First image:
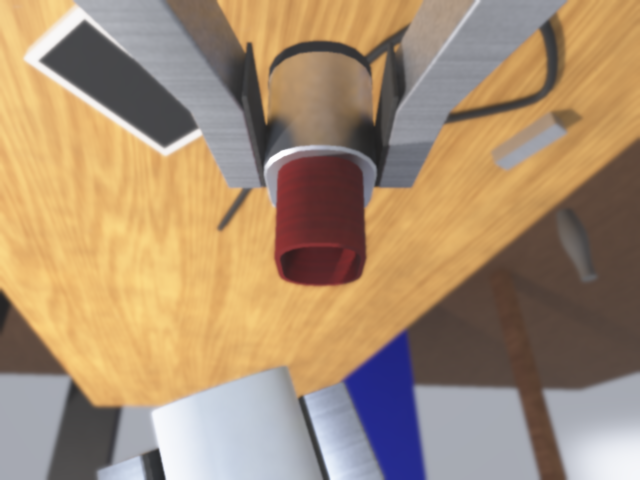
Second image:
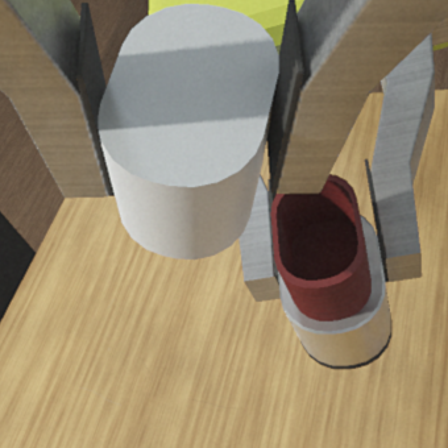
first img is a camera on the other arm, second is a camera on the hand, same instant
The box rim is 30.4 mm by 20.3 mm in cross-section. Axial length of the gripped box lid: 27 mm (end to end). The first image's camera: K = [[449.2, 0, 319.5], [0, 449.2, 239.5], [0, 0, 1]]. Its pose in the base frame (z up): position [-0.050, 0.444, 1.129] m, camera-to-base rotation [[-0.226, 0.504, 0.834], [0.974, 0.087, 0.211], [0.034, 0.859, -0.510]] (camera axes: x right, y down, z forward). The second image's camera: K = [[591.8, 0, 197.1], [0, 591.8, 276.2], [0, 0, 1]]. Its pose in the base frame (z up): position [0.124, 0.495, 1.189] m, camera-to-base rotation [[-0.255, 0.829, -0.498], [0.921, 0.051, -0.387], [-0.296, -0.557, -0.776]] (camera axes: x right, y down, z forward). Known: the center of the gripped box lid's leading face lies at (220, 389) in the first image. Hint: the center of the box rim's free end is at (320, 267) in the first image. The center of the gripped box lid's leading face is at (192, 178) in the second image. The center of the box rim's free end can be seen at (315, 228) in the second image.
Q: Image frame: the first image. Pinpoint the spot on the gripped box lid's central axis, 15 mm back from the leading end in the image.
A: (240, 465)
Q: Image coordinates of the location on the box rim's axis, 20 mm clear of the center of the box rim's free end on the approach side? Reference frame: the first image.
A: (320, 356)
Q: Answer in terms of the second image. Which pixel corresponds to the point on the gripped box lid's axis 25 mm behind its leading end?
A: (190, 96)
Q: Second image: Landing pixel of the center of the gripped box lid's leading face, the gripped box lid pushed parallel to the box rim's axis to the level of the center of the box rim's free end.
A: (229, 241)
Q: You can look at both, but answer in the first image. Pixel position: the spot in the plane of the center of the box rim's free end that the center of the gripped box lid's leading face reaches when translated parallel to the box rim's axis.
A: (230, 266)
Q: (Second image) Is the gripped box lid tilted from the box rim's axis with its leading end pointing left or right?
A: left
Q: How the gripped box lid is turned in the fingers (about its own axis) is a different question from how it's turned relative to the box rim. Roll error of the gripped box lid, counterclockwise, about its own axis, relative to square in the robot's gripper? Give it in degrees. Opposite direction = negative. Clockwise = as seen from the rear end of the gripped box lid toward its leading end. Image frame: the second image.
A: -14.9
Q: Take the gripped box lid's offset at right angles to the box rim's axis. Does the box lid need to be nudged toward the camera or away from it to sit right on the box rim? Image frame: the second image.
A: Toward it
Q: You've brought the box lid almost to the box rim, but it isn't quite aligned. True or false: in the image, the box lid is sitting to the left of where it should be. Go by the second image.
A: True
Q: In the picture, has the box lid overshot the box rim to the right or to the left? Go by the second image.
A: It has overshot to the left.
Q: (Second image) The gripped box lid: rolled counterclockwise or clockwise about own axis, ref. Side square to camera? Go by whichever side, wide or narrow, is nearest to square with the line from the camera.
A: clockwise
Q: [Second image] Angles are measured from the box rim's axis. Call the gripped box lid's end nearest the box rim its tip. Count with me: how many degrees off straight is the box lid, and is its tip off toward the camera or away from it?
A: 10.5 degrees, away from the camera.
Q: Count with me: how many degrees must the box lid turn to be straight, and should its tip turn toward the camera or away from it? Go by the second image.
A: 10.5 degrees, toward the camera.
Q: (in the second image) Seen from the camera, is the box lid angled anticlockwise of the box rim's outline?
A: No
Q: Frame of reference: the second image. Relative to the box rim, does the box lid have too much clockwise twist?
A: Yes.
